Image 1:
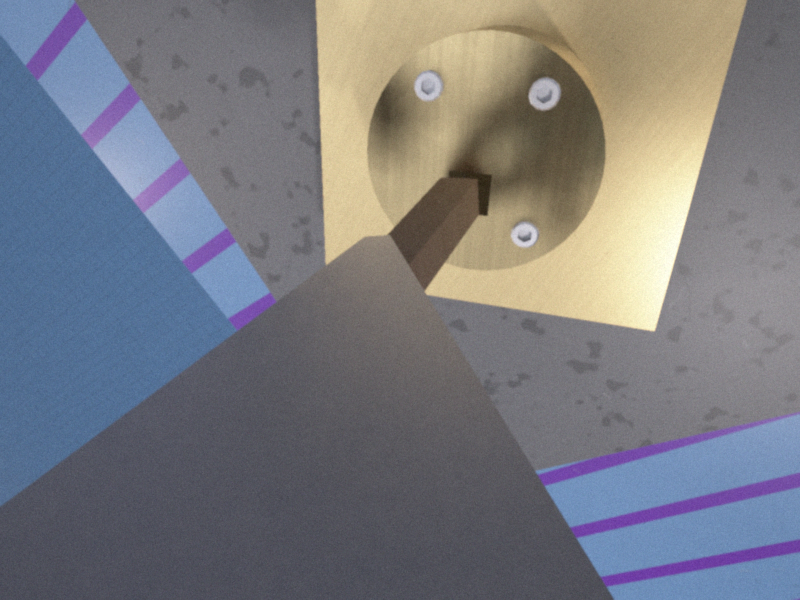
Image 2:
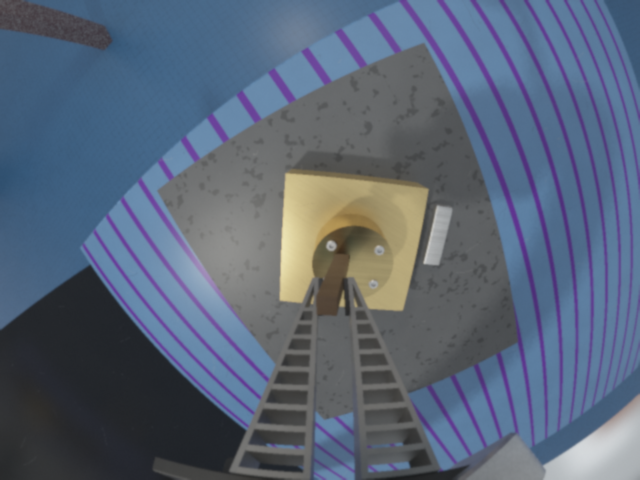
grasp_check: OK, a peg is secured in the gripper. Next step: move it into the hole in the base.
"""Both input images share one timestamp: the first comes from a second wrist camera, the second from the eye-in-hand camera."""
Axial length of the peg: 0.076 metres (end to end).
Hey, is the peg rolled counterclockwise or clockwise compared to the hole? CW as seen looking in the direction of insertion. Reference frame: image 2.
Counterclockwise
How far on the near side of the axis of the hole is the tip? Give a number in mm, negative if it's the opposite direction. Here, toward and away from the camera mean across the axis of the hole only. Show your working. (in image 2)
Image 2: tip at [342, 260], hole at [341, 261]
Image 1: tip at [459, 196], hole at [468, 193]
Let g be the gap along the axis, d the offset away from image 2's camera, and s the offset to the right in image 2
s ≈ 0.2 mm
In image 2 it looks -0.4 mm out along the axis: 0.41 g + 0.91 d = -0.4
In image 1 it looks 1.7 mm out along the axis: 0.33 g - 0.56 d - 0.76 s = 1.7
Solving: g = 2.8 mm, d = -1.7 mm
Final answer: 1.7
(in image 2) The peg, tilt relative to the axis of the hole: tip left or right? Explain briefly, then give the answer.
Tip at [342, 260]
50 mm back along its center line: [333, 285]
If it were straight, that would be at [344, 298]
The difference has a component of 10.1 px left
At about 1.87 px/mm, that's 10.1 / 1.87 = 5.4 mm
Its tail end leans asin(5.4 / 50) = 6° that way, so its tip points right
Final answer: Right
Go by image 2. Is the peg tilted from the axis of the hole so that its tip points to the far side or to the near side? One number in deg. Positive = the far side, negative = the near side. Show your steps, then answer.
If it were straight, the peg would be seen about 24° from end-on
It's seen about 16° from end-on
Its tail end leans 24 - 16 = 8° to the near side, so its tip points to the far side
Final answer: 8
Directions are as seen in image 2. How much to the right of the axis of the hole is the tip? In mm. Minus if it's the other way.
0.2
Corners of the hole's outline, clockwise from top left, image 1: [449, 170], [492, 174], [487, 216], [446, 211]
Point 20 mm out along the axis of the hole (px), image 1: [452, 219]
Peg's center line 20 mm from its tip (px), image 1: [430, 231]
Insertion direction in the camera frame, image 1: [0.28, -0.45, 0.85]
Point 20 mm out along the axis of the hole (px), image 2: [342, 274]
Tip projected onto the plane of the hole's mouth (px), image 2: [341, 259]
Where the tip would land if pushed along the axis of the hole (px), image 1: [462, 192]
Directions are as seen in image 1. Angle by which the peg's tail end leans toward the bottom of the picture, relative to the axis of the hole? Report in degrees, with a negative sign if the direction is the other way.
7
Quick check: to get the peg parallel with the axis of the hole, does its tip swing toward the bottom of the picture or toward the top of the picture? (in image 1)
Down
